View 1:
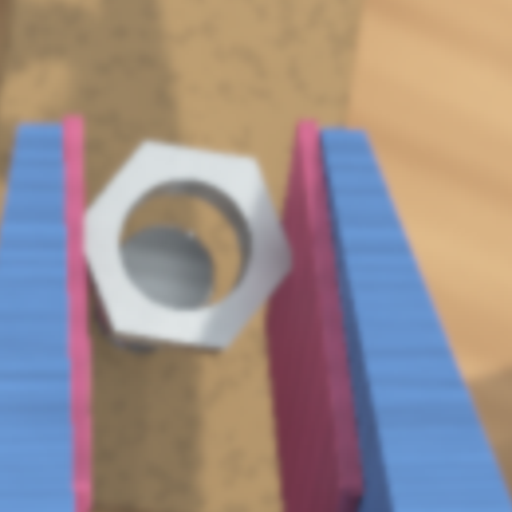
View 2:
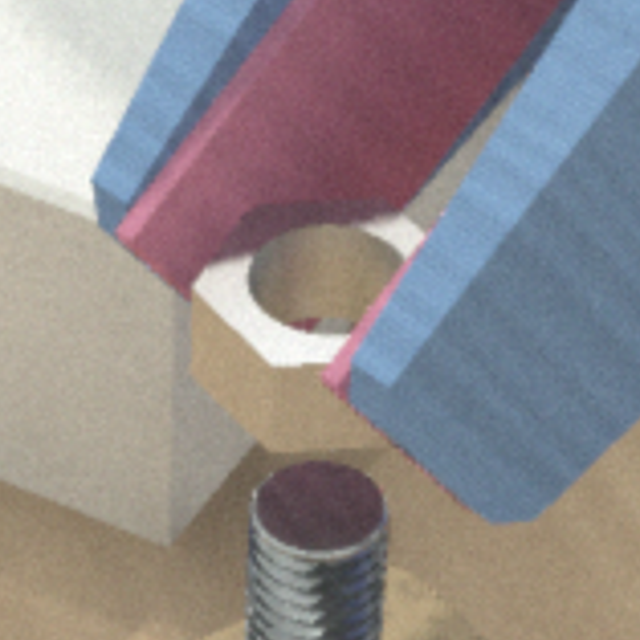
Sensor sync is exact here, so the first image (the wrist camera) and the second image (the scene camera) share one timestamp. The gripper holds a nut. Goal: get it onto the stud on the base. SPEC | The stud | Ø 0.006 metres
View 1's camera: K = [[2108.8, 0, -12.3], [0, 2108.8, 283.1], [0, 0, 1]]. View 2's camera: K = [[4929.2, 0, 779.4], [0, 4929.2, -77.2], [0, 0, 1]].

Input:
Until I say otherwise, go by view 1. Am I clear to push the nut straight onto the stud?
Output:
Yes. It's lined up and straight, so push it straight on.
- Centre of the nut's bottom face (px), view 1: [175, 257]
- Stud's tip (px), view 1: [164, 274]
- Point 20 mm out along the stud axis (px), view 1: [200, 225]
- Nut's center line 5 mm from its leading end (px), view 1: [185, 244]
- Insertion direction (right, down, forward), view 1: [0.00, 0.11, 0.99]
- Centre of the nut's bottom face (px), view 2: [326, 372]
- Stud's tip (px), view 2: [319, 506]
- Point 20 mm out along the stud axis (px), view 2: [337, 142]
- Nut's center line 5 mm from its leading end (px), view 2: [330, 281]
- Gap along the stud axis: 7.7 mm
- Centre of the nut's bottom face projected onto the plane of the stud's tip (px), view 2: [319, 506]
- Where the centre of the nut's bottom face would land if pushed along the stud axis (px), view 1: [163, 274]
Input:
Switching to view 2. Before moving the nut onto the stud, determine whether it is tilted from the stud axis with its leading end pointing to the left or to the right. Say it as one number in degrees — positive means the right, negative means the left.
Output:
0.2
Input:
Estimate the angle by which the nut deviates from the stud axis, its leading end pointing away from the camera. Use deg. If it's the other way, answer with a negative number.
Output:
0.0
